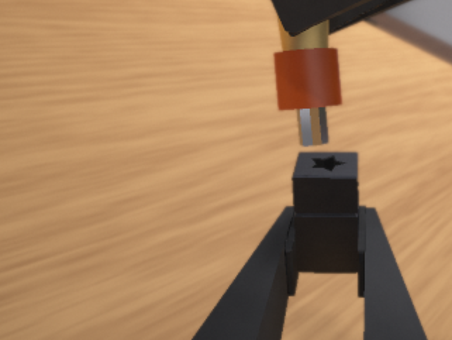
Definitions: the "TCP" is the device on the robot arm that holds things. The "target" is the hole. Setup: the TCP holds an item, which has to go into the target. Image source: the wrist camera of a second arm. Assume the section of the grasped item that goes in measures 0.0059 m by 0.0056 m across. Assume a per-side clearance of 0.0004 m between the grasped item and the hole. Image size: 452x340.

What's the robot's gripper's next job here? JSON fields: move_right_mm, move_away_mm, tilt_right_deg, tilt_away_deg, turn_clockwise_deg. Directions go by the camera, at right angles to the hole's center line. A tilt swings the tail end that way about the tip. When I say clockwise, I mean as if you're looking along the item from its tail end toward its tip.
{"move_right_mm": 2.4, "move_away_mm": 4.4, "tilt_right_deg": 4, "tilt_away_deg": -18, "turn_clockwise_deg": 18}
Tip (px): (313, 144)
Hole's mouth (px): (326, 163)
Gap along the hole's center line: 6.0 mm
